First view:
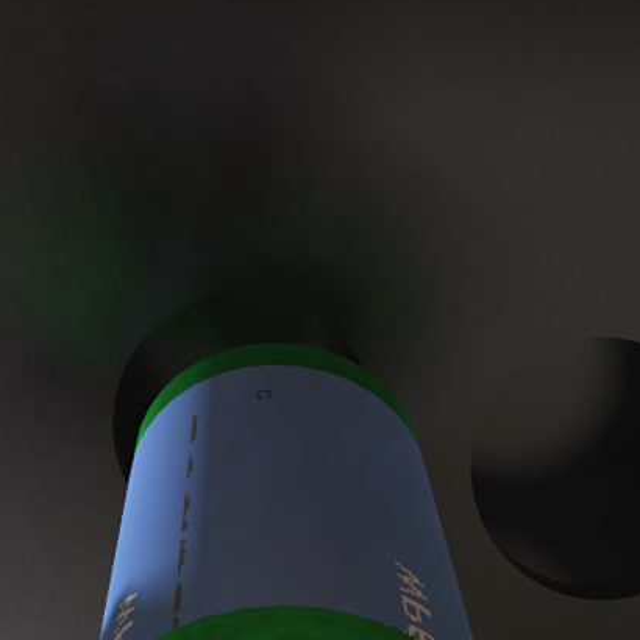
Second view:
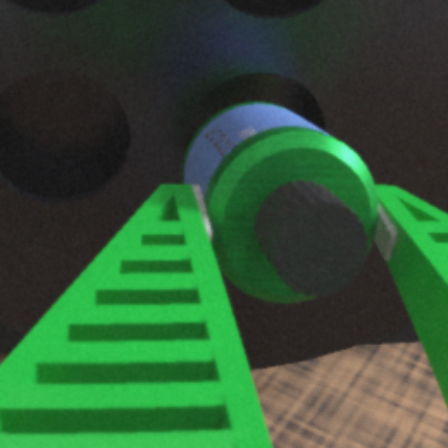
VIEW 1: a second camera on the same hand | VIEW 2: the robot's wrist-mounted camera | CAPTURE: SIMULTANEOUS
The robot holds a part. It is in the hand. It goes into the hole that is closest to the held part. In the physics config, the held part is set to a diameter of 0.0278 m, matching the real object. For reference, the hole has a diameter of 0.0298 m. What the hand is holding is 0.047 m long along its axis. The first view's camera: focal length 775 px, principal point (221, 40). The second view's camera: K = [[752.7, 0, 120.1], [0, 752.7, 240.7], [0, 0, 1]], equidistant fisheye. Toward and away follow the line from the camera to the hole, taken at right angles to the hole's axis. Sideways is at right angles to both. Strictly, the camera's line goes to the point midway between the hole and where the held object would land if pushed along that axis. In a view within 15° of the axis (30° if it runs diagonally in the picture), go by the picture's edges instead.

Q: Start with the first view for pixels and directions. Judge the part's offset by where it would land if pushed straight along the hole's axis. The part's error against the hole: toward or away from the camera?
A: Toward
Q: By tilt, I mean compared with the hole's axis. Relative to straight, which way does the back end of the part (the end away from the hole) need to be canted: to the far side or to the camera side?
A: Camera side
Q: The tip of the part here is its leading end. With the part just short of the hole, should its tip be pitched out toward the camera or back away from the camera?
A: Back away from the camera
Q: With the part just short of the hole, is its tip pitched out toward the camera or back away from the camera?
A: Out toward the camera
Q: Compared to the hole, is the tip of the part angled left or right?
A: Right.
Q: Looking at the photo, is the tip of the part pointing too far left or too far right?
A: It's pointing too far right.
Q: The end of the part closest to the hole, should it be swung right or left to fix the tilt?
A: It should be swung left.
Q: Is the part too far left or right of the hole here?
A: right
